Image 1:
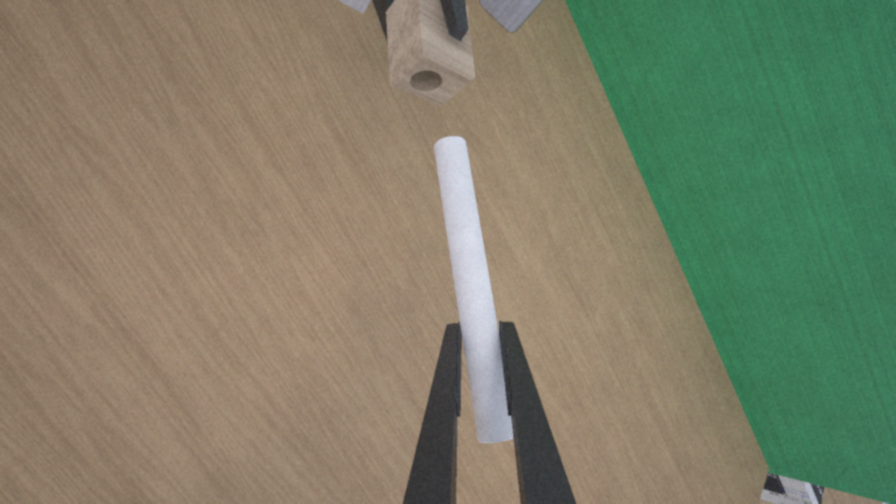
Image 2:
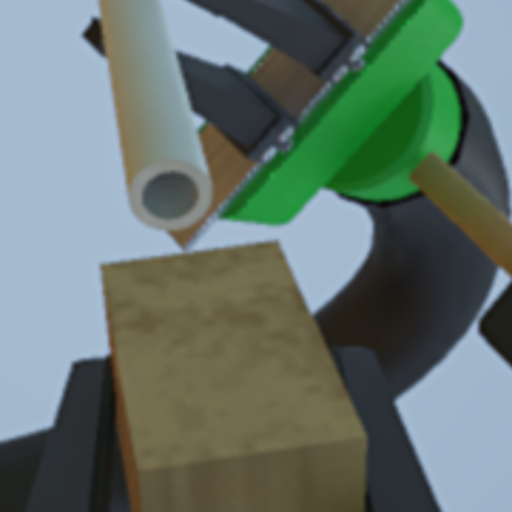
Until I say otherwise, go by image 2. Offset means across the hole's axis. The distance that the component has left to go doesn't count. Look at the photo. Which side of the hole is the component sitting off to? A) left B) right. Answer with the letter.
B
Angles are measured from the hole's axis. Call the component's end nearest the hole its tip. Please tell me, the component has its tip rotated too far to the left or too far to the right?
Too far to the left.
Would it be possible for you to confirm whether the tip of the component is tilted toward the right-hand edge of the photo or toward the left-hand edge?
It is tilted toward the left-hand edge.
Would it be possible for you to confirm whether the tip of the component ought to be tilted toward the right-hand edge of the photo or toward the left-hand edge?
It ought to be tilted toward the right-hand edge.
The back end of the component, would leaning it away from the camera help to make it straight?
Yes
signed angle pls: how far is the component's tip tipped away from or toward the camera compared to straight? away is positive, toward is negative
+2°
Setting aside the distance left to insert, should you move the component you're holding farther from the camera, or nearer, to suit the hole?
Farther
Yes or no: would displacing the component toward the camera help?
No
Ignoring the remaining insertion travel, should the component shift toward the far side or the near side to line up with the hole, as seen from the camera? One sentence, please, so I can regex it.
It should shift toward the far side.
